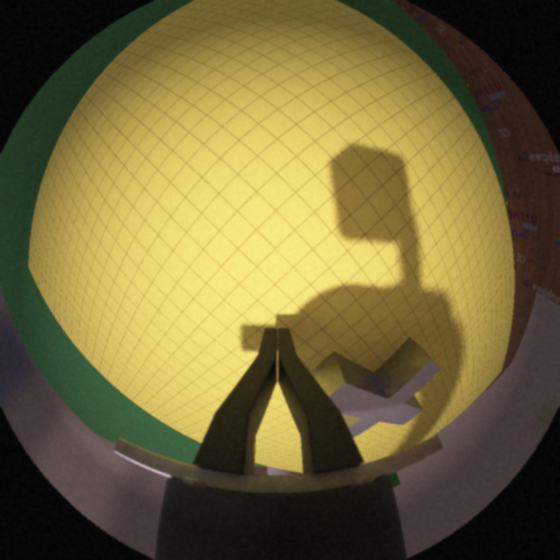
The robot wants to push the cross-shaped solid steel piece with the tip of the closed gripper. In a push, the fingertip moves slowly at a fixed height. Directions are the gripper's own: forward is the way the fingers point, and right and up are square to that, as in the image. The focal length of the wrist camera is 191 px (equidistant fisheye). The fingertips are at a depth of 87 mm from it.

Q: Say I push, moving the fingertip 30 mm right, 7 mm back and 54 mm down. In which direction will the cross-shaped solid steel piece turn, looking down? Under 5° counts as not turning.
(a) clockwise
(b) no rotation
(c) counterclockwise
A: c

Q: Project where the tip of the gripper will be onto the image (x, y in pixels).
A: [322, 404]

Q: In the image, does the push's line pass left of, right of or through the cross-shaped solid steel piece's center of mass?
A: Left of it
